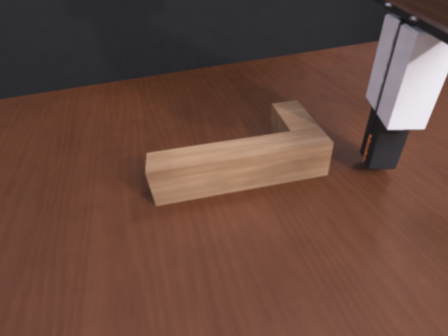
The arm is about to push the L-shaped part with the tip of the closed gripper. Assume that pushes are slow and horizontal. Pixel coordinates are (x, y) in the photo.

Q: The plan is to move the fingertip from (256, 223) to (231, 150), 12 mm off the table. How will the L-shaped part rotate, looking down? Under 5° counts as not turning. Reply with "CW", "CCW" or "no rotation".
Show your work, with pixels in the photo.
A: In the photo, it goes mostly up.
The center of mass is at (257, 153).
The push's line passes left of the center of mass.
Pushing up, left of the center of mass, turns it clockwise.
Answer: CW
